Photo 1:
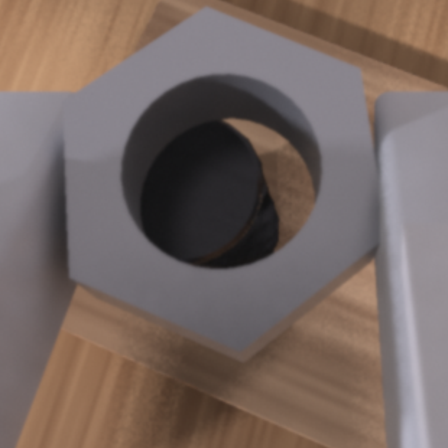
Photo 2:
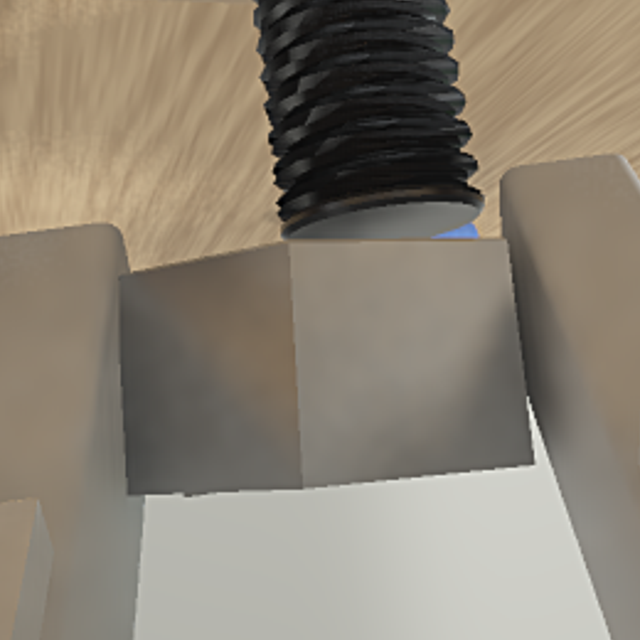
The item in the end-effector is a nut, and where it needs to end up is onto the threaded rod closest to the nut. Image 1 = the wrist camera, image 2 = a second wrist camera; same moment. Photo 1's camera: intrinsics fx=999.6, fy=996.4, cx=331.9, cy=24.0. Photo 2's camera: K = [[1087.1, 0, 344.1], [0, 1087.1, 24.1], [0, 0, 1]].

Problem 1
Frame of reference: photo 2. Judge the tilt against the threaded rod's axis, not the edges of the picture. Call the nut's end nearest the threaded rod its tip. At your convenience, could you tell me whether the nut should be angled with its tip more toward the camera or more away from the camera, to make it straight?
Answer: Away

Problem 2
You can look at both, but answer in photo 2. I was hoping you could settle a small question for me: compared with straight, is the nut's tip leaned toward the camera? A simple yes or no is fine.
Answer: Yes

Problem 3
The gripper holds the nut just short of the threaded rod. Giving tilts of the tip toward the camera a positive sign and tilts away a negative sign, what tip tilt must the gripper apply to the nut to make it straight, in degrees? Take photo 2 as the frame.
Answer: -2°

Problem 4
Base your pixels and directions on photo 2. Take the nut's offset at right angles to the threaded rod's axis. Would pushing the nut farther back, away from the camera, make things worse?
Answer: No

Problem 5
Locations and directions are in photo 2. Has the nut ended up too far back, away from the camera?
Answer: No

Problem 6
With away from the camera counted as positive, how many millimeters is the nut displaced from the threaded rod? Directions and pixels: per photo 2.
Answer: -3 mm

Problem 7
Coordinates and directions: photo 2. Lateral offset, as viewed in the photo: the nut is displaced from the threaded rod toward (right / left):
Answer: Left

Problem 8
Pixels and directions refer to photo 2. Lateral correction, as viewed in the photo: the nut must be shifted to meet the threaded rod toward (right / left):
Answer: Right

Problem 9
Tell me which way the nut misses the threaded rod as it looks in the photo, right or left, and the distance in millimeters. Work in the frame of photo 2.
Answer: Left, 6 millimeters

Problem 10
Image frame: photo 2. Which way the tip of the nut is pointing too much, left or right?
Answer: It points too much to the right.
